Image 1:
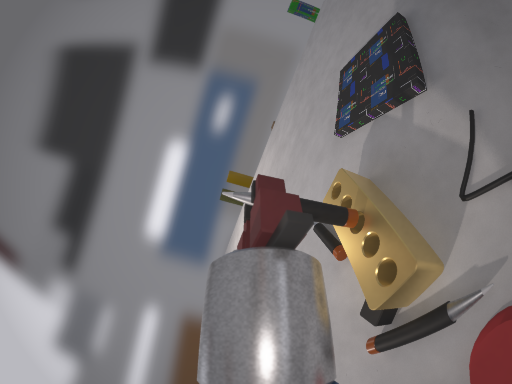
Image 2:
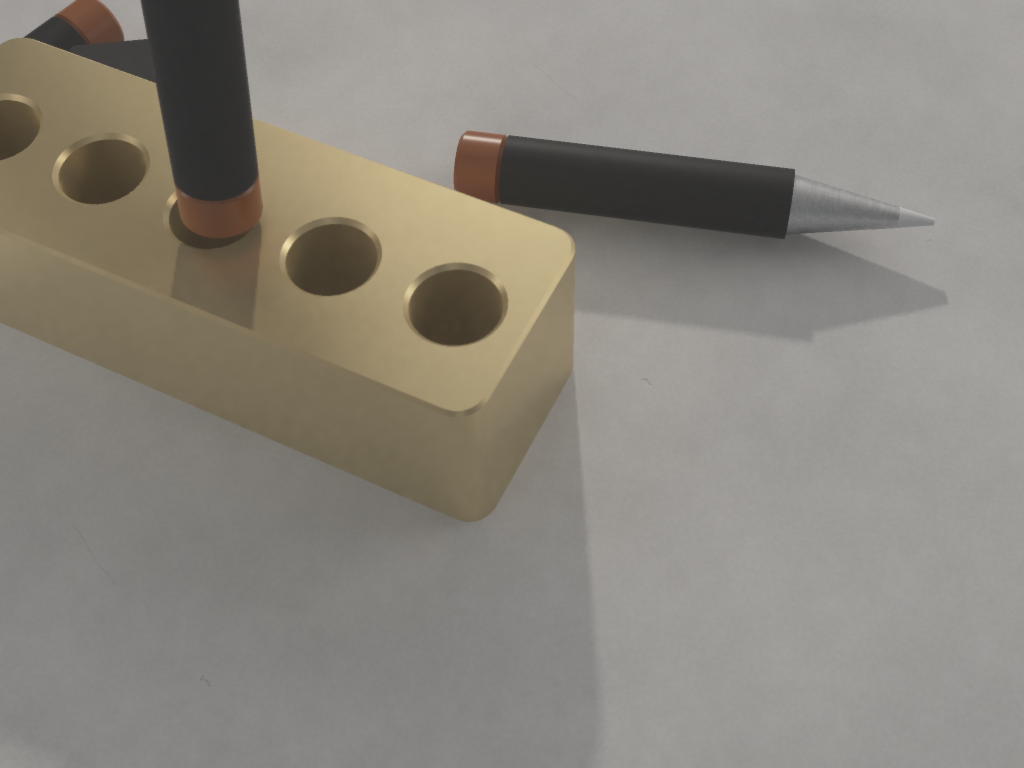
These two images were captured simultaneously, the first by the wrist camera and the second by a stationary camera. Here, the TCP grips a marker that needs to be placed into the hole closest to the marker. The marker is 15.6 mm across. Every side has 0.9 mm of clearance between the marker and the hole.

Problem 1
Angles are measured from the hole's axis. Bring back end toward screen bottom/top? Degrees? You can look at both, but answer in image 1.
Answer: Toward screen top, 4°
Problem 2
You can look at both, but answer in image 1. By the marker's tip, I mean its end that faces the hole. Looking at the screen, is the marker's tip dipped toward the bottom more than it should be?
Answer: No
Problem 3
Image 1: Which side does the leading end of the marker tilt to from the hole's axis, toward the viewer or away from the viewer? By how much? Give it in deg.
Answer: Toward, 5°
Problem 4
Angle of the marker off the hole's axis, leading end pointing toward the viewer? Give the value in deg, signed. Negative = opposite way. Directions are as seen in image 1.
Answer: 5
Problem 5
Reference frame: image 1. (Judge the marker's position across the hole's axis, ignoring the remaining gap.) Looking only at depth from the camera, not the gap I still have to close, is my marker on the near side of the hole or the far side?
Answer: It's on the far side.
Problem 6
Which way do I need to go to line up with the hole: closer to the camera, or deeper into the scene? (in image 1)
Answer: Closer to the camera.
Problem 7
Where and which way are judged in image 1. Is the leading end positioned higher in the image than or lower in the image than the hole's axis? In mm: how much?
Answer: Higher, 2.2 mm
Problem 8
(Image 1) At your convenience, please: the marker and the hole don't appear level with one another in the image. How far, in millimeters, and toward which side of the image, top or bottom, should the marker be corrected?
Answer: Toward the bottom, 2.2 mm
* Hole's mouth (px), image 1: [357, 222]
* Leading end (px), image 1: [354, 219]
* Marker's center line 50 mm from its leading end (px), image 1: [297, 208]
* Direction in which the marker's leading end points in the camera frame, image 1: [0.98, 0.20, 0.07]
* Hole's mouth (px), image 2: [212, 210]
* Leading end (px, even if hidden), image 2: [221, 212]
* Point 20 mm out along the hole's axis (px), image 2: [189, 137]
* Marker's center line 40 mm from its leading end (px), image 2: [196, 42]
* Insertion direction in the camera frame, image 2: [0.03, 0.56, 0.83]
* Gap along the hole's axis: 2.0 mm
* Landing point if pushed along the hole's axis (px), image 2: [223, 219]
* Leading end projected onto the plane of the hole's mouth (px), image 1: [356, 219]
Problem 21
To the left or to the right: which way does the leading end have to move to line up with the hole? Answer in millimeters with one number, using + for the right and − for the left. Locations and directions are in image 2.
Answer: -1.5
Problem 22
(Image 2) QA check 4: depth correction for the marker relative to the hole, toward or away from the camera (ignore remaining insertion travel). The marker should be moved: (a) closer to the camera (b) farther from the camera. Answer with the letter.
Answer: b
